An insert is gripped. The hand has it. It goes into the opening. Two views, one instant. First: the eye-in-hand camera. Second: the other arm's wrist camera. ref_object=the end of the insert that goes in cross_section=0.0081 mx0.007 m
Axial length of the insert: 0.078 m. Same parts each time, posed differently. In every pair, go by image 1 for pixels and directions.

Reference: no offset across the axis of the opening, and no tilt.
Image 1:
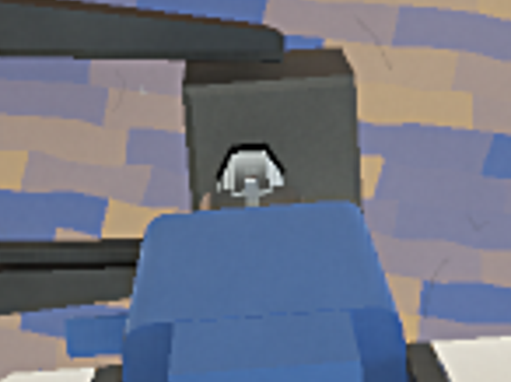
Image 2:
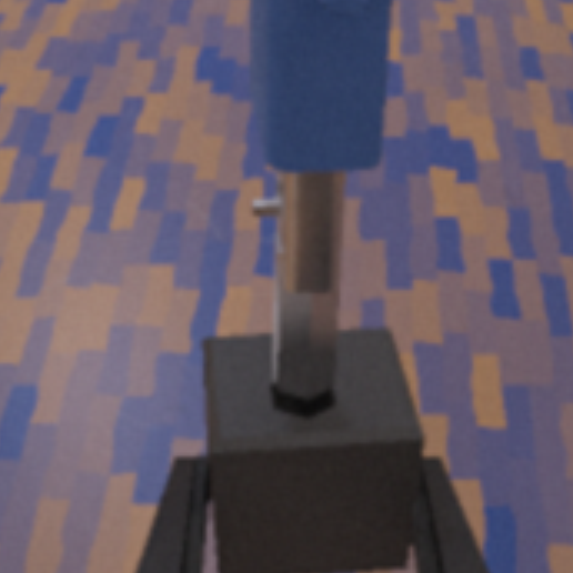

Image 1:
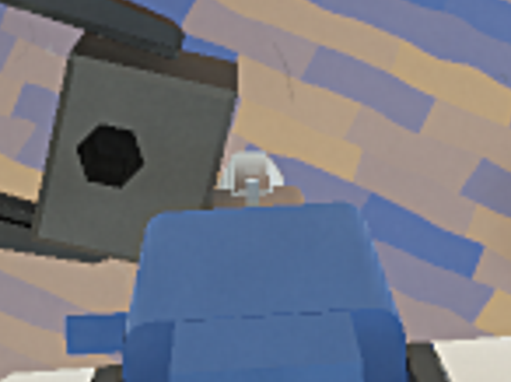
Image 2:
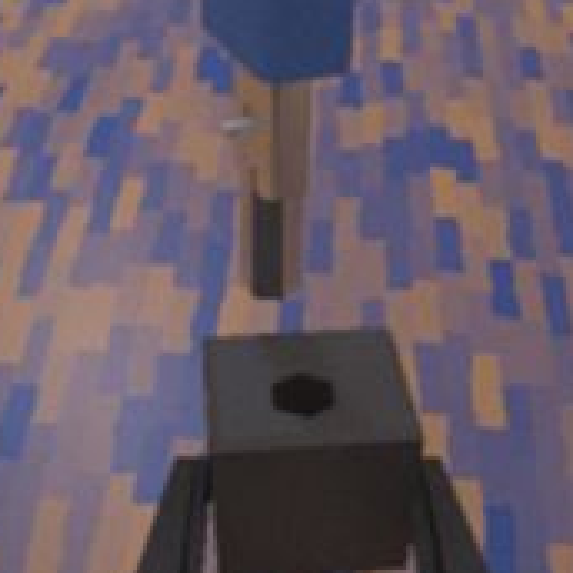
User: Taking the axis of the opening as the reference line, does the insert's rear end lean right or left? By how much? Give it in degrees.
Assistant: 0°

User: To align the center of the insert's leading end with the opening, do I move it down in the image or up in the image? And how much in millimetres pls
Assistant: up, 2 mm

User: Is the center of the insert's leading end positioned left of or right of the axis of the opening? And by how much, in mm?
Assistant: right, 18 mm
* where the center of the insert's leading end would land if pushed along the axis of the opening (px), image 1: (250, 170)

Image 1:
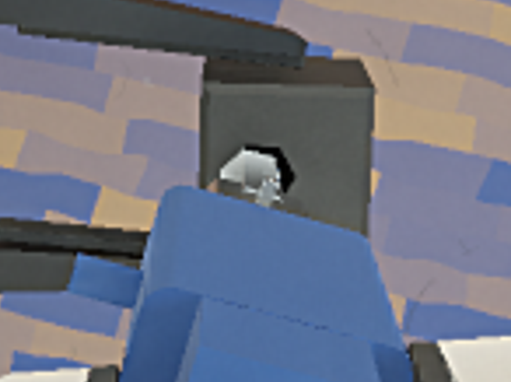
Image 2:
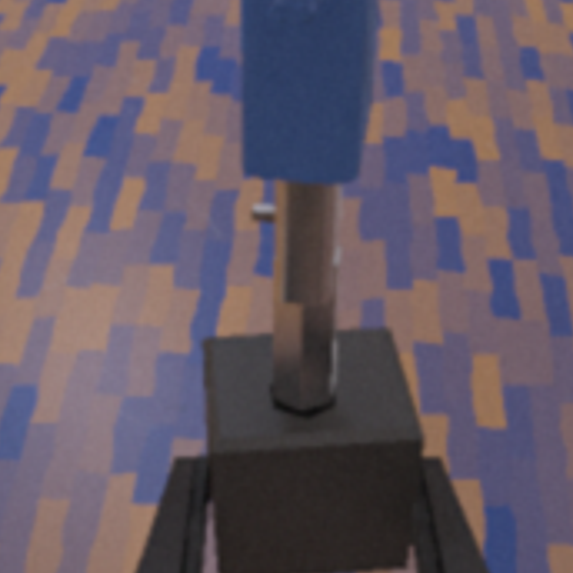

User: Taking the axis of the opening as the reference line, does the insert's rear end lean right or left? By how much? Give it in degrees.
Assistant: right, 1°

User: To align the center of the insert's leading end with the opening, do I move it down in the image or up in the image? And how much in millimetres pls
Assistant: 0 mm

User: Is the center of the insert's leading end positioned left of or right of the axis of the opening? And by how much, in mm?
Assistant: left, 1 mm
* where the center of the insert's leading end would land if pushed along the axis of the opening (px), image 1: (251, 175)

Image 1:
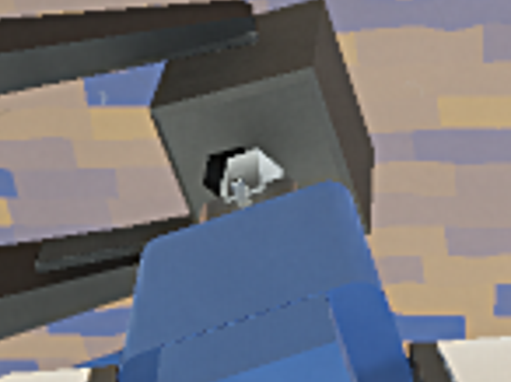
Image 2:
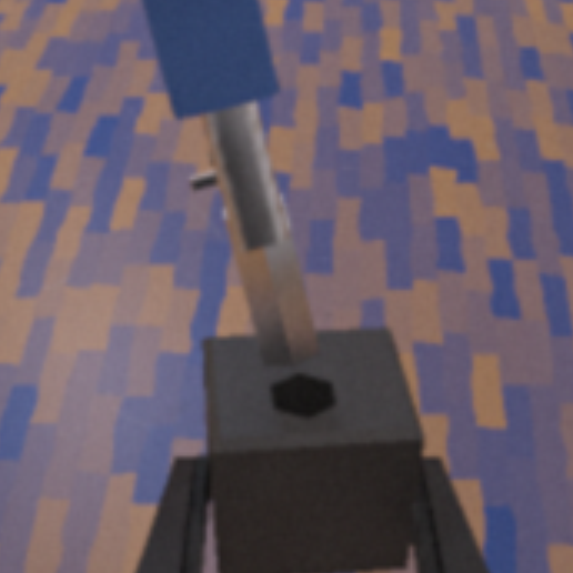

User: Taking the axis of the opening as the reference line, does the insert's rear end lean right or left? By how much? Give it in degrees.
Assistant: right, 4°

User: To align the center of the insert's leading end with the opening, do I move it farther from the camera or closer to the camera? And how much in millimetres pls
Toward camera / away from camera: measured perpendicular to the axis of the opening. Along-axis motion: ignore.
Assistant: farther, 3 mm

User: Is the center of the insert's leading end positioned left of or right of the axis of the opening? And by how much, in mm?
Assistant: right, 2 mm
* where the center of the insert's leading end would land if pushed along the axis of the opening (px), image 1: (254, 162)
